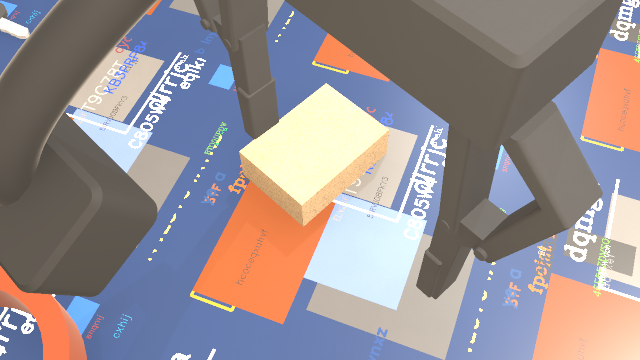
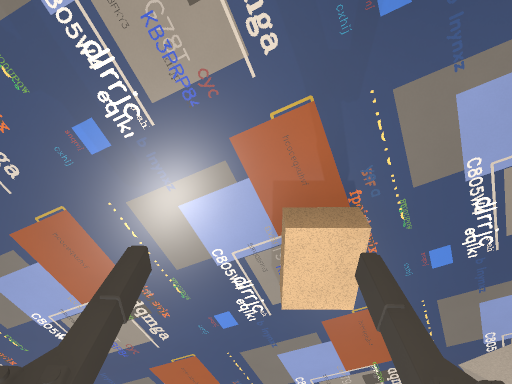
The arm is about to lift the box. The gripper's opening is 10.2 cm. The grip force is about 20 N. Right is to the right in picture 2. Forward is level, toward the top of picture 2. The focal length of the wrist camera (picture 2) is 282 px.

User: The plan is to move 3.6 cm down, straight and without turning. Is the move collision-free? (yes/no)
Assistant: no

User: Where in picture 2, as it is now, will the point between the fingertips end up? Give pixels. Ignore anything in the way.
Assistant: [254, 220]
